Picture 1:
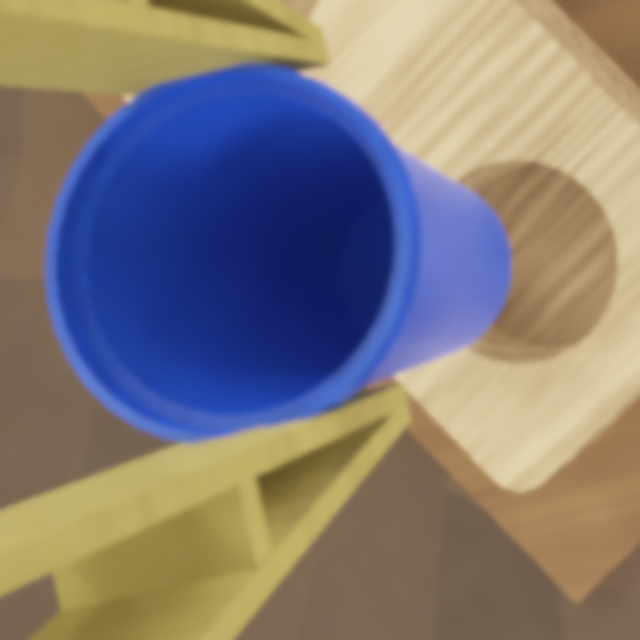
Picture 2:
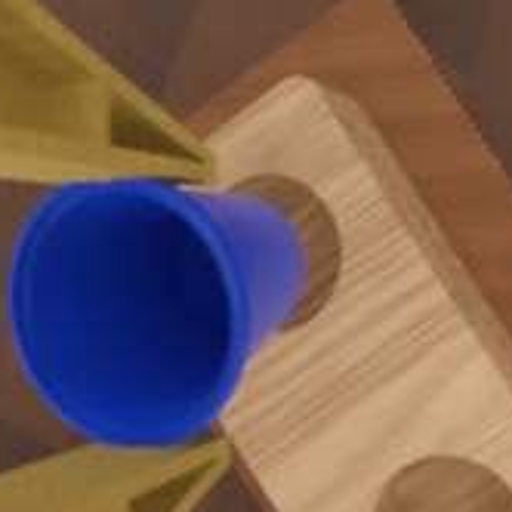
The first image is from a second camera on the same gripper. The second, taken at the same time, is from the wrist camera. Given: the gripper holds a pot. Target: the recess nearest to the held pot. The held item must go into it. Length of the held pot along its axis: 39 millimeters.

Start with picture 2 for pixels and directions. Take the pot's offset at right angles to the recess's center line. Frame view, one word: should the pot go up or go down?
up
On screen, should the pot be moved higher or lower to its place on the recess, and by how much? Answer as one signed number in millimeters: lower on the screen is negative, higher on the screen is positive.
+2 mm
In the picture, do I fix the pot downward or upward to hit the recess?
Fix it upward in the picture.
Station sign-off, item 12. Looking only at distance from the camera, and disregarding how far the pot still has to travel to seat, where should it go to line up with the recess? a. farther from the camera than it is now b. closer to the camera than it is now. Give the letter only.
a
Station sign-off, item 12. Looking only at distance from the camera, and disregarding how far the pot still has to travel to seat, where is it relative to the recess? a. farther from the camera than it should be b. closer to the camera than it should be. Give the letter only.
b
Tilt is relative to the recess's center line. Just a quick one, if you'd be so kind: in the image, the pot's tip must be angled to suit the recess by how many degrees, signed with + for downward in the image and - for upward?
+7.9°
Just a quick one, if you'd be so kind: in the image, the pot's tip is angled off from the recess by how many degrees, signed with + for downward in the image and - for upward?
-7.9°
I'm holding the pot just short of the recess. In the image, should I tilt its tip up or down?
Down
